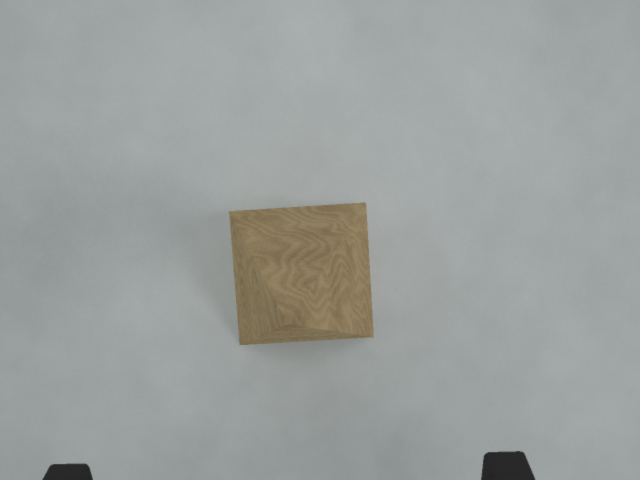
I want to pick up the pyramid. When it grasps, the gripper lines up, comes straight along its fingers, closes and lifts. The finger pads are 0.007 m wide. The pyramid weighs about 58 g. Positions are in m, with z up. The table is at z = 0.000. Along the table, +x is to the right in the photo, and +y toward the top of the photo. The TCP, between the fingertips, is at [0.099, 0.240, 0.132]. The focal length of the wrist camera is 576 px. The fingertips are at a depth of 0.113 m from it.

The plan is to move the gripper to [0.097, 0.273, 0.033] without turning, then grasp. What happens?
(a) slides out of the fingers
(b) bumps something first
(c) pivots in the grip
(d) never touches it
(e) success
e

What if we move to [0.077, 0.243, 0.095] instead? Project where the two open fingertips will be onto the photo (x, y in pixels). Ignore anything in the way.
[68, 396] and [359, 387]
